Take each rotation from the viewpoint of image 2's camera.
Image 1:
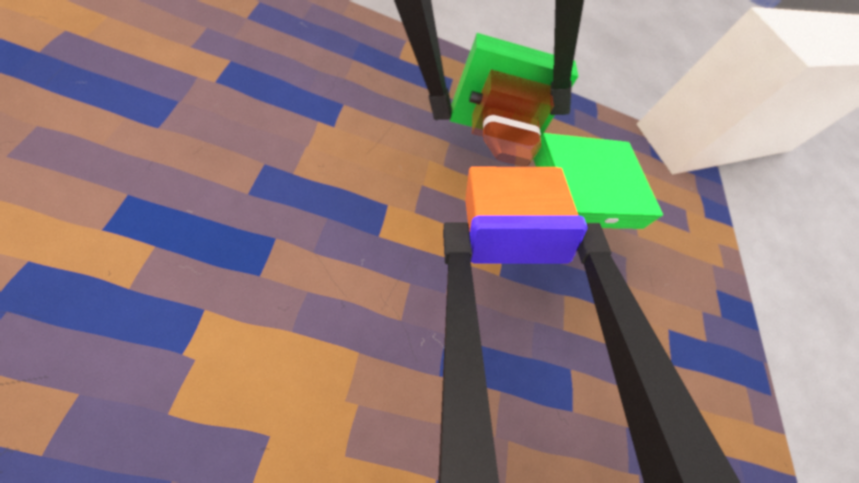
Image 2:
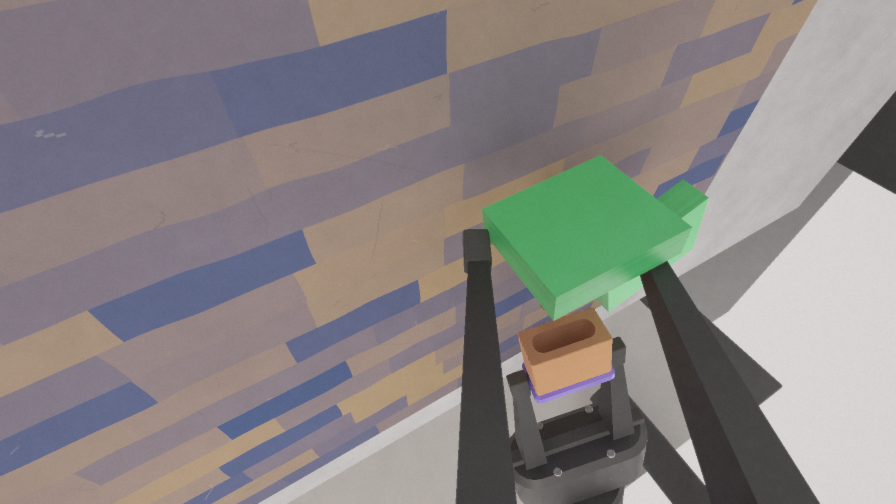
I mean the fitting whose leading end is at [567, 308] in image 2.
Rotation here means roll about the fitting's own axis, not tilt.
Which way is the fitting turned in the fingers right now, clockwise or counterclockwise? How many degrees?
Counterclockwise, 26°

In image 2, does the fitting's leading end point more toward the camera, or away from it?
Away
